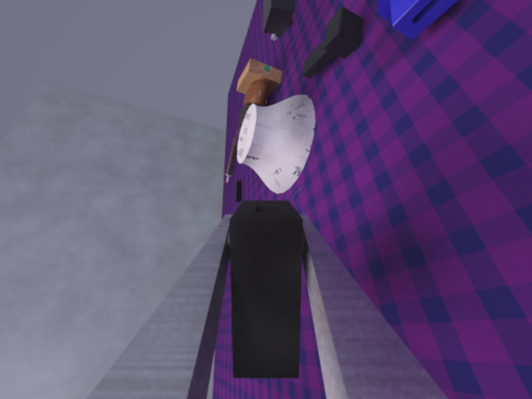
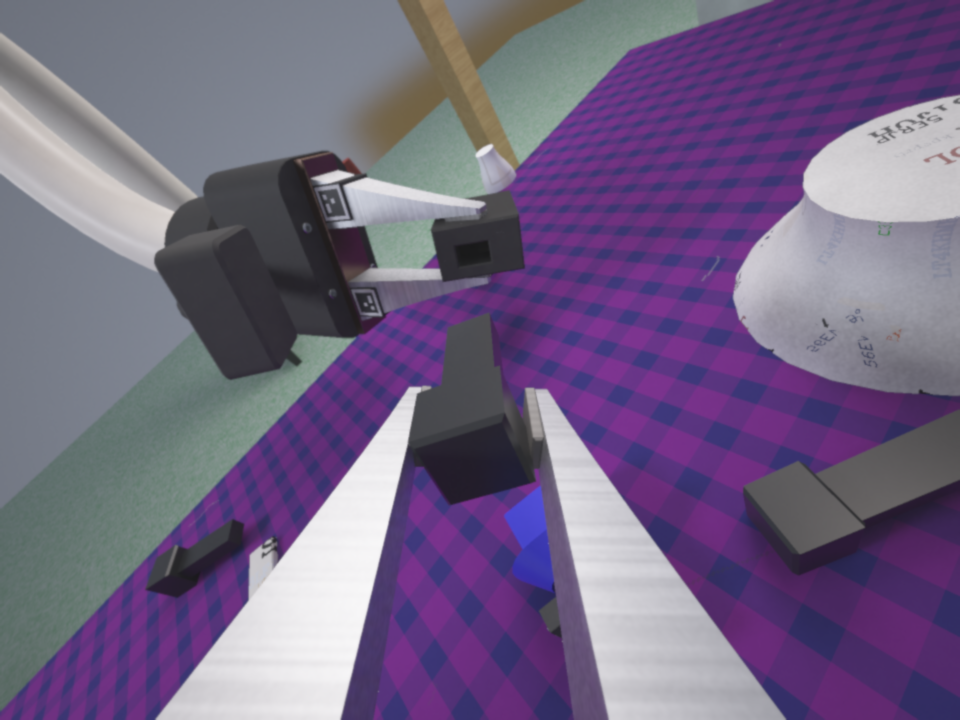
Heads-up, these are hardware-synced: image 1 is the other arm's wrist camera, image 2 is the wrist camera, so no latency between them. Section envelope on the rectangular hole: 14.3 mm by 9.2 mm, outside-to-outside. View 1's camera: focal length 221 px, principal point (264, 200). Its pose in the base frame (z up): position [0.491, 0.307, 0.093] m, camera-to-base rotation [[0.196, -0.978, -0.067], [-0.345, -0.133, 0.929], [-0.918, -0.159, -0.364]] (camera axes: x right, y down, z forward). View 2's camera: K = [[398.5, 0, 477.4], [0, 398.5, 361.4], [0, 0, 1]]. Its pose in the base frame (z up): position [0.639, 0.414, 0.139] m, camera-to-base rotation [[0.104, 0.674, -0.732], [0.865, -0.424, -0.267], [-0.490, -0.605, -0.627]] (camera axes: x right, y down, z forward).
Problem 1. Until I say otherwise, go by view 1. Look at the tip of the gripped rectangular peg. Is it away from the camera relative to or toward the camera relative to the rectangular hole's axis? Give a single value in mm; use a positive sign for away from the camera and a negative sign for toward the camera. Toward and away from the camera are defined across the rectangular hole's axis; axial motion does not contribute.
0.2
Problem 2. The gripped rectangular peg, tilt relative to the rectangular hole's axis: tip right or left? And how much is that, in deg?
0.0°
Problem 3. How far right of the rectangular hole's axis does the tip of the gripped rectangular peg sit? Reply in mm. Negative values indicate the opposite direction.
2.8
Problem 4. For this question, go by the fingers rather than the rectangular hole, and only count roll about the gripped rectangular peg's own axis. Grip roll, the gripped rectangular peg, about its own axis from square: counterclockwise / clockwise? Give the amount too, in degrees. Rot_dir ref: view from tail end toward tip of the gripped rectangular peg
Counterclockwise, 22.2°
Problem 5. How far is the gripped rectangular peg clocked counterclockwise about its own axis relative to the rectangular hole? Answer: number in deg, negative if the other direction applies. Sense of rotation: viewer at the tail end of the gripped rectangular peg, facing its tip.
11.4
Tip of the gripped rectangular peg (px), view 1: (277, 22)
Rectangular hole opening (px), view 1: (269, 207)
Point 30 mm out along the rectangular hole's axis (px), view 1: (269, 127)
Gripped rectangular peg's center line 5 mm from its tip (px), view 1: (278, 6)
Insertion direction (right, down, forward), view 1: [0.00, 0.99, 0.14]
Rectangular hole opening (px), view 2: (473, 254)
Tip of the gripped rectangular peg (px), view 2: (473, 331)
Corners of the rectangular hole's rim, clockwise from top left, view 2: (454, 246), (488, 241), (491, 261), (459, 267)
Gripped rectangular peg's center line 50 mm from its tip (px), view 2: (474, 454)
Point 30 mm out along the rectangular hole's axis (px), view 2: (472, 279)
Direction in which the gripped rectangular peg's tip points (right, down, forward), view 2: [-0.01, -0.53, 0.85]
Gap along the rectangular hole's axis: 65.4 mm
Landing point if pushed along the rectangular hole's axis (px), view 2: (474, 260)
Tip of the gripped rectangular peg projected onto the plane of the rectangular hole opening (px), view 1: (276, 207)
